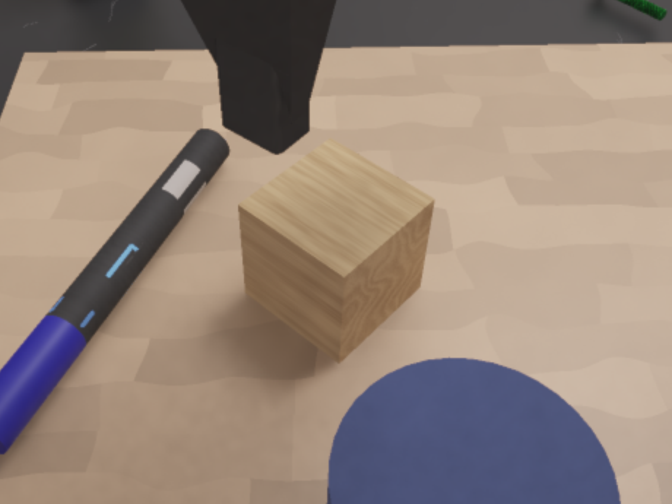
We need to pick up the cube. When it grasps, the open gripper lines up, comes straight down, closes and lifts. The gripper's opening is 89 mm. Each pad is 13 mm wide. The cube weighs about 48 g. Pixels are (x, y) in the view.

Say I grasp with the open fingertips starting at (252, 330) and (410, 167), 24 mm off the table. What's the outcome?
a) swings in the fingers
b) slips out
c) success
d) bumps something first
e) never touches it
c
